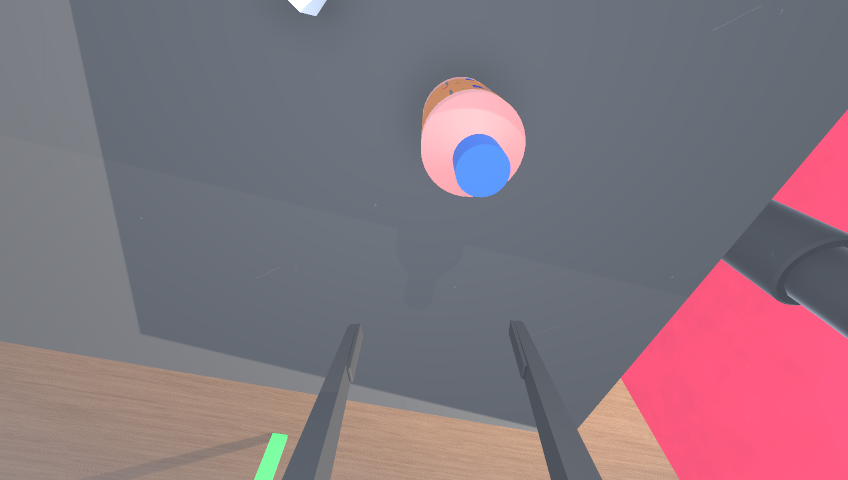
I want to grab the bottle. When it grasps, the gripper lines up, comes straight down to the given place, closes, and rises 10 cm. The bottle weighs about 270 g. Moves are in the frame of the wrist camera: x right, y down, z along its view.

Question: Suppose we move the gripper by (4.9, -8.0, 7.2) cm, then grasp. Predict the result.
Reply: A finger hits the bottle on the way in.

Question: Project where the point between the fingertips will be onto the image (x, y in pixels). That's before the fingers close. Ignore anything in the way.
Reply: (515, 157)

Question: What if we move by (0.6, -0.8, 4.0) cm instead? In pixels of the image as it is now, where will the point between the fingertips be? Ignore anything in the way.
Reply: (445, 290)

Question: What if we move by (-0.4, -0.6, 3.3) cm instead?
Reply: (424, 297)

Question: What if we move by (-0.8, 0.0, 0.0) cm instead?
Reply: (414, 328)

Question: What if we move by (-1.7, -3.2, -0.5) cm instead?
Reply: (387, 240)
